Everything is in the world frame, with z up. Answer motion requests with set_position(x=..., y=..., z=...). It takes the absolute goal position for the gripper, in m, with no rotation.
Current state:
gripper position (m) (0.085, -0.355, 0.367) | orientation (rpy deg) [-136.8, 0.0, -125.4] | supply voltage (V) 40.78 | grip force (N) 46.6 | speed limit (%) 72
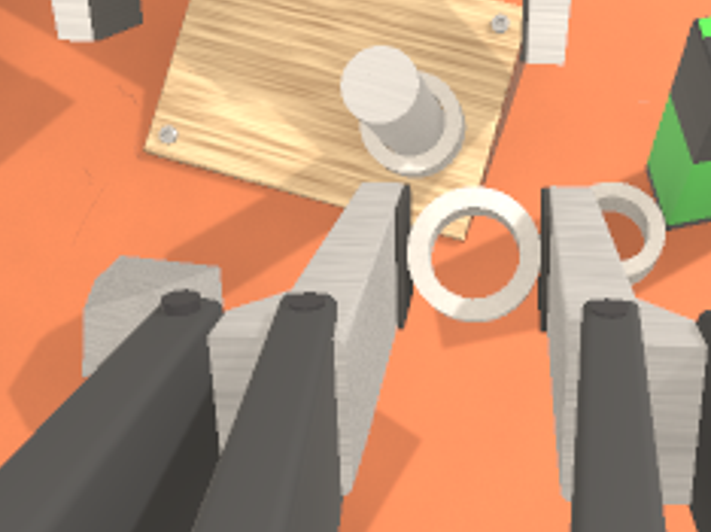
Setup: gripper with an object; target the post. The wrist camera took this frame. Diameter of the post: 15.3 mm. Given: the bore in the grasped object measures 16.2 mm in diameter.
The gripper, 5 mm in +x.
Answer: set_position(x=0.090, y=-0.355, z=0.367)
